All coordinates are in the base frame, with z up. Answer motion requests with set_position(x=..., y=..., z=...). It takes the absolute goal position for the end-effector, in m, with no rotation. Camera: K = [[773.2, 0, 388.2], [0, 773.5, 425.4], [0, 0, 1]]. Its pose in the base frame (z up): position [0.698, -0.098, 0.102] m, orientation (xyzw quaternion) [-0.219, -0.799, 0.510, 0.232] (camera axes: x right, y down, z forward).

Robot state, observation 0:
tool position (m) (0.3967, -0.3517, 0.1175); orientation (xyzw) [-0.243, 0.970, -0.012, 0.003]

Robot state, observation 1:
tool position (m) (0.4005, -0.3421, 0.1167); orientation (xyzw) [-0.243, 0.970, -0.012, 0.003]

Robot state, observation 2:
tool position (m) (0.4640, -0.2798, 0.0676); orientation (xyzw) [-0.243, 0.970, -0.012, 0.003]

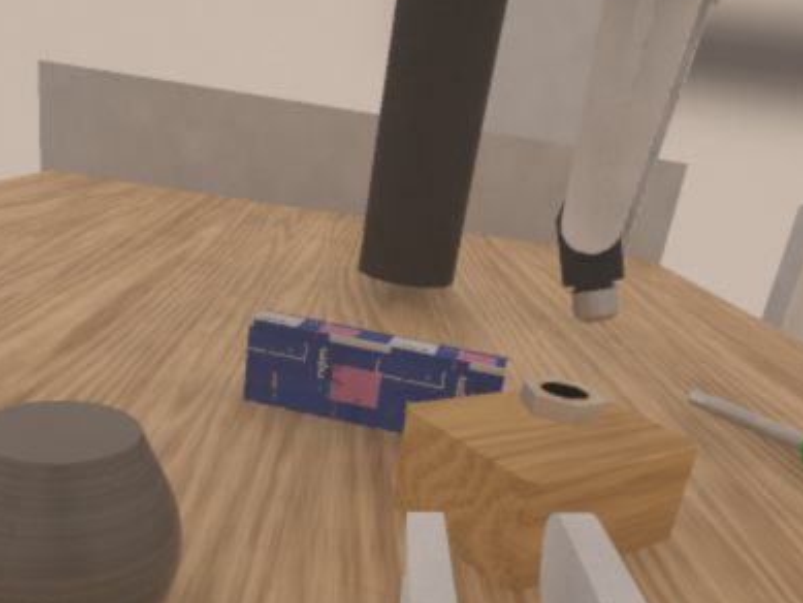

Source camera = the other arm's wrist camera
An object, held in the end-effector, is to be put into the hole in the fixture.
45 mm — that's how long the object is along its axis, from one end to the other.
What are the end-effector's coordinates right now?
(0.4640, -0.2798, 0.0676)

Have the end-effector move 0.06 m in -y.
set_position(x=0.4640, y=-0.3398, z=0.0676)
